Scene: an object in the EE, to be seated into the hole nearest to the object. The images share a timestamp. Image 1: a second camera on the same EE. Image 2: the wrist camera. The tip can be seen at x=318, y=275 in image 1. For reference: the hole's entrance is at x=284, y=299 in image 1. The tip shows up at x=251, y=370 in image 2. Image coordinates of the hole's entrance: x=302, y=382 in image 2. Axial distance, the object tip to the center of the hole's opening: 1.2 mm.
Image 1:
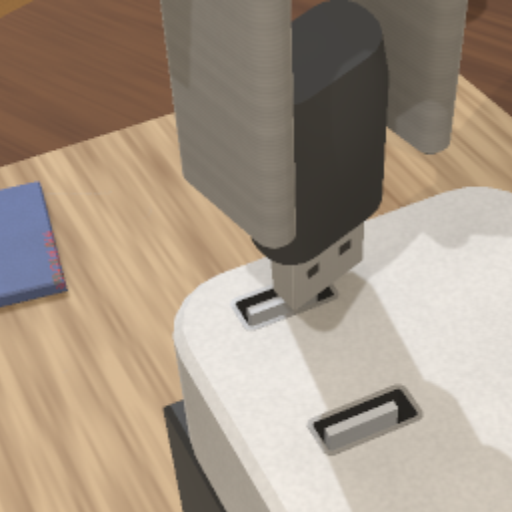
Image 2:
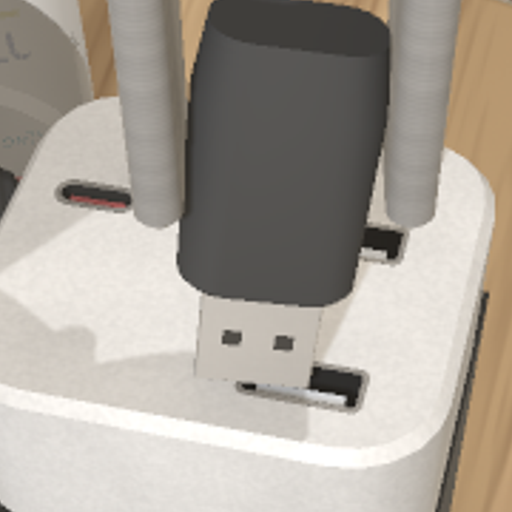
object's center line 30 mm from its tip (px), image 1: x=313, y=101
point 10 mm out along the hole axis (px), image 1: x=282, y=239
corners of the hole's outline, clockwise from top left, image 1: x=234, y=302, x=318, y=271, x=335, y=295, x=250, y=327
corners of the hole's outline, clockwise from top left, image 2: x=251, y=355, x=364, y=375, x=354, y=409, x=240, y=388
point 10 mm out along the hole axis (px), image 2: x=303, y=311
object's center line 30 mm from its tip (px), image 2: x=289, y=98
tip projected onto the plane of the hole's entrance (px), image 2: x=252, y=378
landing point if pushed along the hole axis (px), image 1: x=318, y=281

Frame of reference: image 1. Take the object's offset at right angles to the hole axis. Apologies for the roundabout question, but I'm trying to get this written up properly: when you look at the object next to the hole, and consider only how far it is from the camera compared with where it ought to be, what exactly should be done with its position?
Move it closer to the camera

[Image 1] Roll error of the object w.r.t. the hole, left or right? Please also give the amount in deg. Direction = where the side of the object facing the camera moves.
right, 13°

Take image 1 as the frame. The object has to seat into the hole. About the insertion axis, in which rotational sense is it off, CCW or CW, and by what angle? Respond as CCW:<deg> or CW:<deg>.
CCW:13

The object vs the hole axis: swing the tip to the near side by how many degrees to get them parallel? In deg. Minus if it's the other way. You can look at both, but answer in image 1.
10

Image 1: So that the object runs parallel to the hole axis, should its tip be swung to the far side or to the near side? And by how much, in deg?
near side, 10°

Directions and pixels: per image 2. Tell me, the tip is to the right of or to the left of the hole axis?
left

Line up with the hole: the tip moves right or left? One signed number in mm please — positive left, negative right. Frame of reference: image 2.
-5
